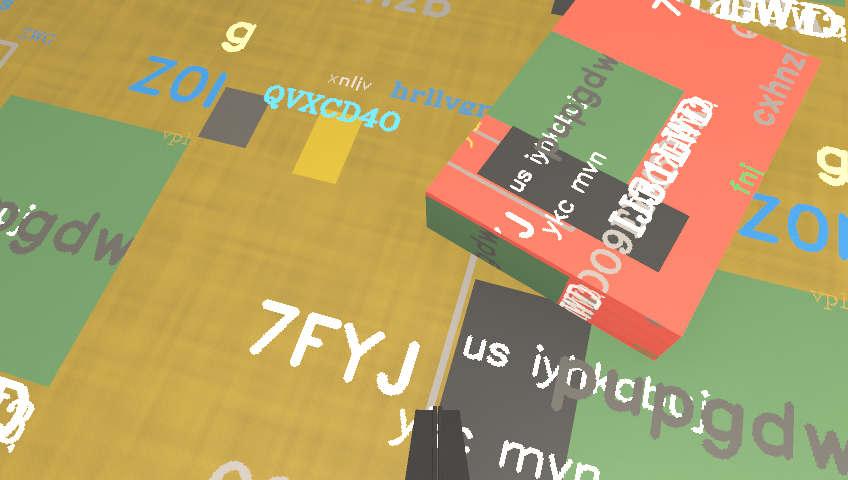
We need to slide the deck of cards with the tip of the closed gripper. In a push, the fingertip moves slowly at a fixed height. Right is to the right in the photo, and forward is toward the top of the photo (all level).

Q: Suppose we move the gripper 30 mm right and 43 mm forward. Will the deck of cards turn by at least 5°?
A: No.
